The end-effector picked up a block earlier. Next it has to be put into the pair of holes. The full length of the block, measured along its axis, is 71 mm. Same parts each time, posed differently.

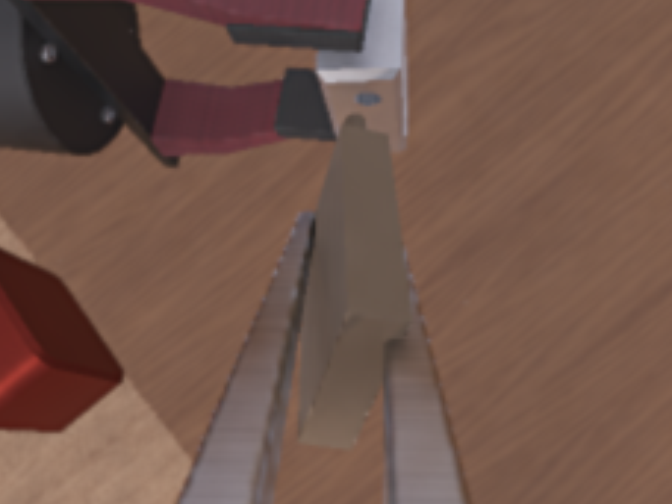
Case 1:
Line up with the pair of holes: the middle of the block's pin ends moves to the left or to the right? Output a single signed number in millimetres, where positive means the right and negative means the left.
7.5
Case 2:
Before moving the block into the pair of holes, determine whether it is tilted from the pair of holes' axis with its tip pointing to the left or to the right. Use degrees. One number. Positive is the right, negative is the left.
-2.4
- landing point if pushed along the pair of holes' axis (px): [343, 123]

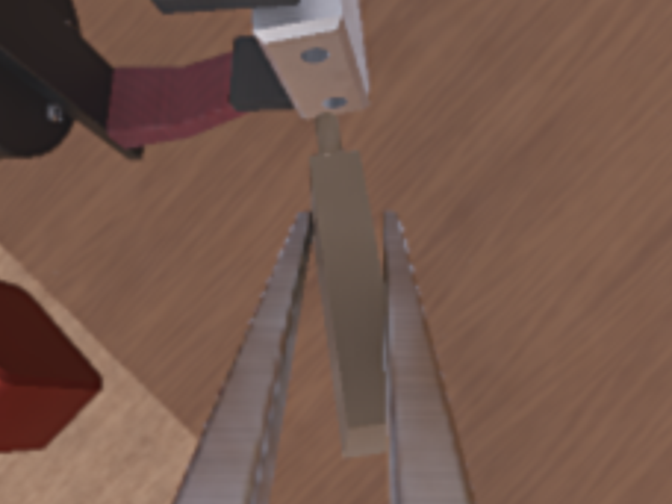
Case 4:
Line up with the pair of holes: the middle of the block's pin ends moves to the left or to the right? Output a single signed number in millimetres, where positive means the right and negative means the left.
1.6
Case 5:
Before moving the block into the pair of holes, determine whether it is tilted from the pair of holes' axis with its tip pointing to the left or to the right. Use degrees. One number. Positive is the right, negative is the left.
-2.8
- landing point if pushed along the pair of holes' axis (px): [320, 95]

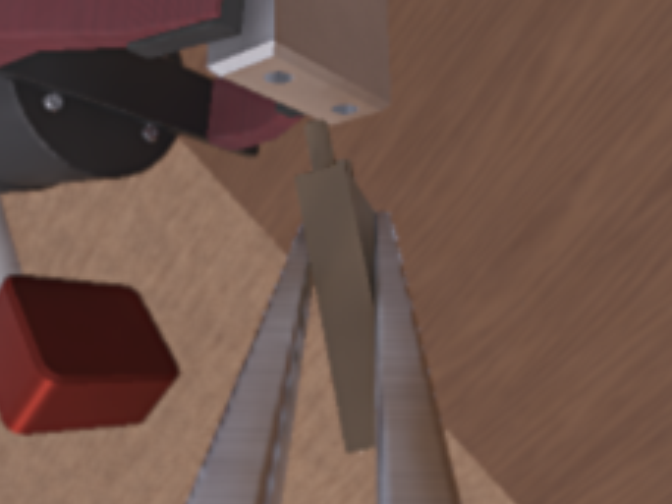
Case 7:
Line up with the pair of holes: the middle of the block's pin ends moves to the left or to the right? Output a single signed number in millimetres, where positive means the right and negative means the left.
-3.5
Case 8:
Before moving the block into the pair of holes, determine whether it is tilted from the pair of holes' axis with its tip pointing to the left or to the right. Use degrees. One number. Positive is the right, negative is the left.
-9.4
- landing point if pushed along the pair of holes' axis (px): [328, 105]

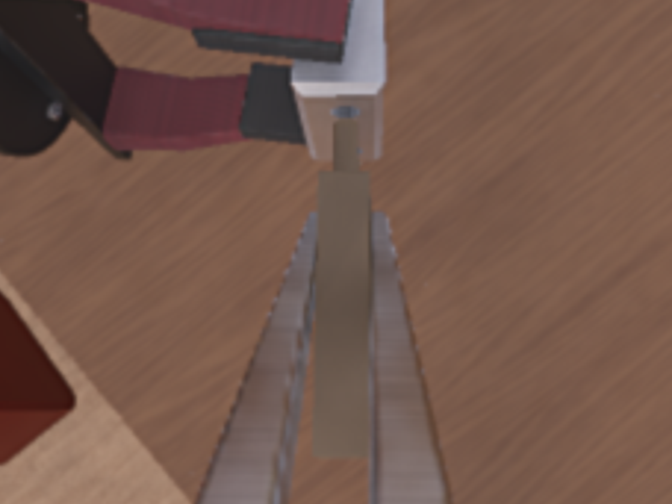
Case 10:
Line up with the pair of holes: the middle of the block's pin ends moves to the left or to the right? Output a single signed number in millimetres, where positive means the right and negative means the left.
0.0
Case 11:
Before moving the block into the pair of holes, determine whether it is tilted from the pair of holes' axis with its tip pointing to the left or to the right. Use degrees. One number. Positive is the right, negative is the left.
0.0
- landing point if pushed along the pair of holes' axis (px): [348, 133]

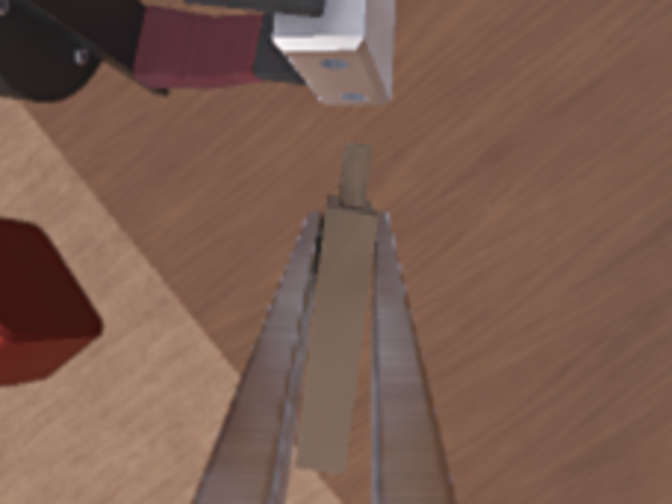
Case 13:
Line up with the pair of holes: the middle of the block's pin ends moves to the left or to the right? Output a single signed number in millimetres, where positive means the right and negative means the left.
-3.9
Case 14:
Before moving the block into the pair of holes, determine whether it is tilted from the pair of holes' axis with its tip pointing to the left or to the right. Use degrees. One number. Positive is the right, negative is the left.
3.9
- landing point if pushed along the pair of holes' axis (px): [361, 76]

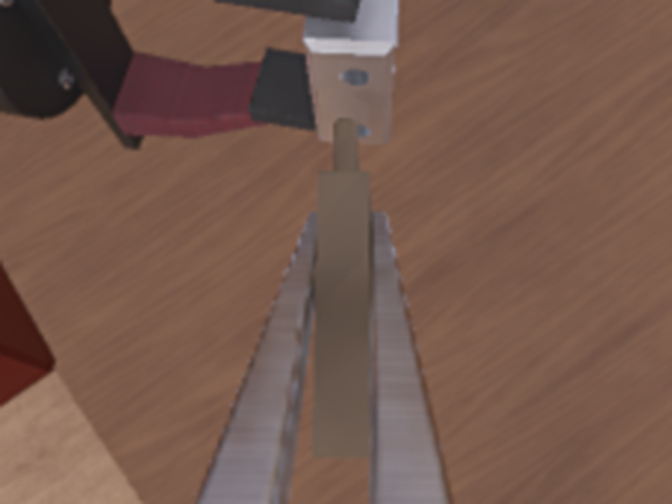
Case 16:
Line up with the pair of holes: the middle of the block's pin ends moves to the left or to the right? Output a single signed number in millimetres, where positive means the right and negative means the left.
1.4
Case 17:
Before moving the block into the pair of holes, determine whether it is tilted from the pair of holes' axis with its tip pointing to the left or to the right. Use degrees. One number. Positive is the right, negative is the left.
-3.9
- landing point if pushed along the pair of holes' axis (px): [350, 114]

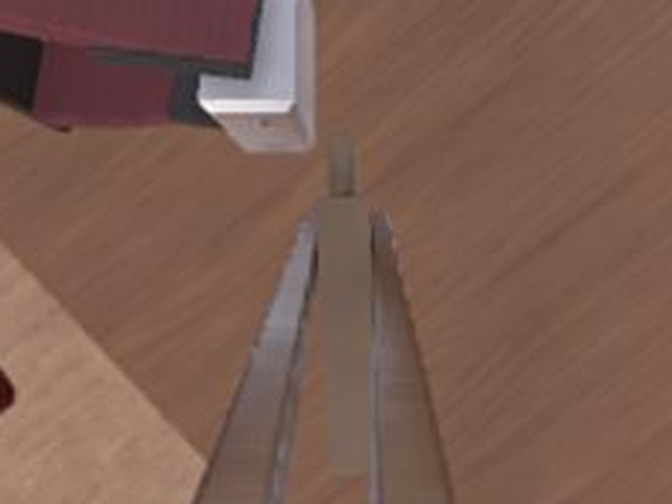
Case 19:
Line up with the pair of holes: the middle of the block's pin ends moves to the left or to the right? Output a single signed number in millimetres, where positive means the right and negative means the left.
-16.6
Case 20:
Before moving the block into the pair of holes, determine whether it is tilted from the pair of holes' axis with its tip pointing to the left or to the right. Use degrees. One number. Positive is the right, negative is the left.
-3.6
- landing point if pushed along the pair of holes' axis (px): [341, 135]

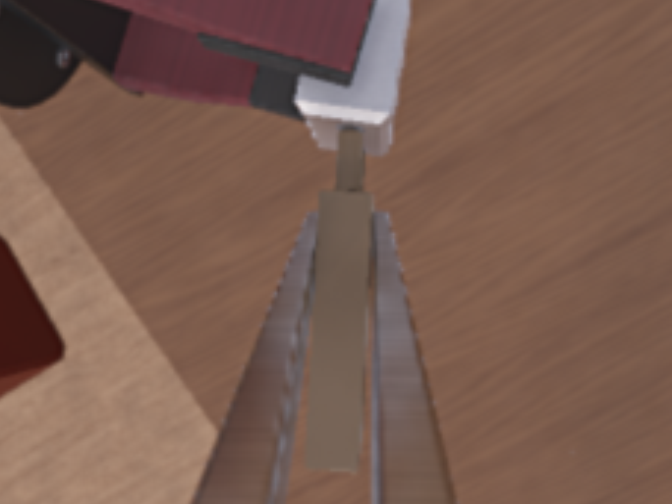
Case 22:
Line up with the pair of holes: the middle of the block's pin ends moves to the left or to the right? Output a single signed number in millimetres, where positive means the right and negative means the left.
-0.1
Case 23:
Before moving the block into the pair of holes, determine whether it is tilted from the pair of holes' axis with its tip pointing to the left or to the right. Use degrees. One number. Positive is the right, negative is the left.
-5.8
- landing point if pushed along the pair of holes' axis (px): [353, 139]
